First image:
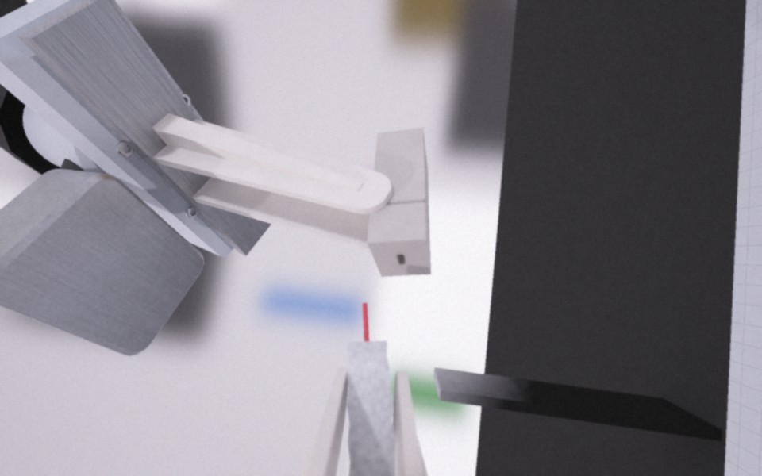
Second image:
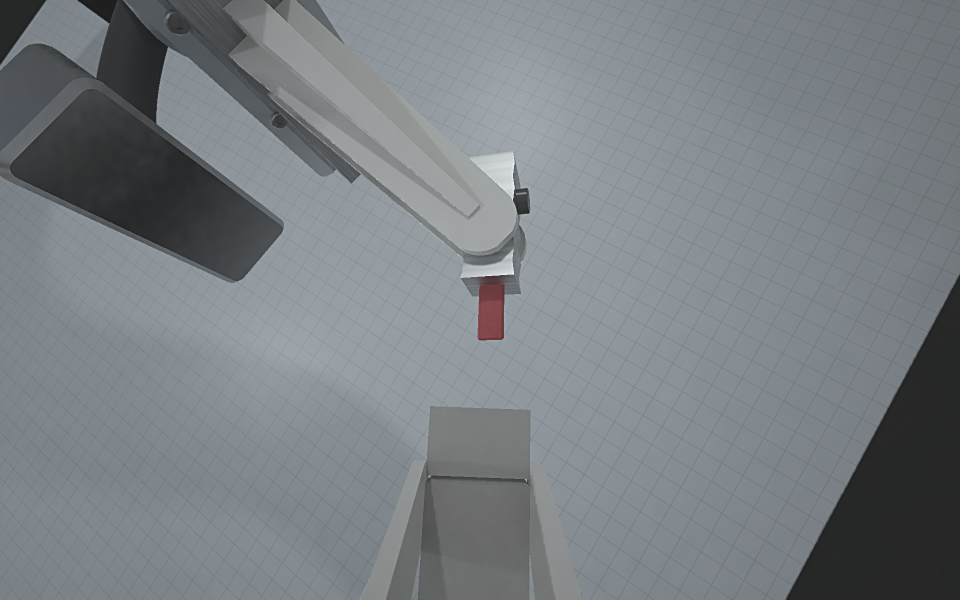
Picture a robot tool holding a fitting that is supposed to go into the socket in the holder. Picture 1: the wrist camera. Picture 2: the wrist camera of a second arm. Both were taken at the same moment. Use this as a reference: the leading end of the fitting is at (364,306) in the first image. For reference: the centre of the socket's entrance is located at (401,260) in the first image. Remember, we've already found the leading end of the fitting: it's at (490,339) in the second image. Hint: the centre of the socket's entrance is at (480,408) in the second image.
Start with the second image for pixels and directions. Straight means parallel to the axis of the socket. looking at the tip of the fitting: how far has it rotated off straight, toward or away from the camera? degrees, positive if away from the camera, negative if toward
-7°
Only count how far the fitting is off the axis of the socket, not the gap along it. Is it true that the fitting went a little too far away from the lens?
No
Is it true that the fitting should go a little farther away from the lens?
Yes
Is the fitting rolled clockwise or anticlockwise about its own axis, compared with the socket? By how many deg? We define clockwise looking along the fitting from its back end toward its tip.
clockwise, 13°
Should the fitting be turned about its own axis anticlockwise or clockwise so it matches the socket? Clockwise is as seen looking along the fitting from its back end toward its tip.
anticlockwise
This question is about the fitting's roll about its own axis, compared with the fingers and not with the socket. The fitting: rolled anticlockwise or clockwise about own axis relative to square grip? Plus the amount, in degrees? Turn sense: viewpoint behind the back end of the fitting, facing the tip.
0°
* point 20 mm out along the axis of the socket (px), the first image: (399,337)
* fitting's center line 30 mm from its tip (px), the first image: (371,451)
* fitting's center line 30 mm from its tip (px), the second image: (494,197)
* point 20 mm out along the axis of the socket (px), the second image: (483,306)
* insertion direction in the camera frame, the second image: [-0.04, 0.97, -0.25]
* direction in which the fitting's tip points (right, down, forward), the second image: [-0.03, 0.93, -0.38]
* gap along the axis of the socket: 1.19 cm
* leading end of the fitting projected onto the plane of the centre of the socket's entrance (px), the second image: (488,408)
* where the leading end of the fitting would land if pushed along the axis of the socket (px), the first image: (368,264)
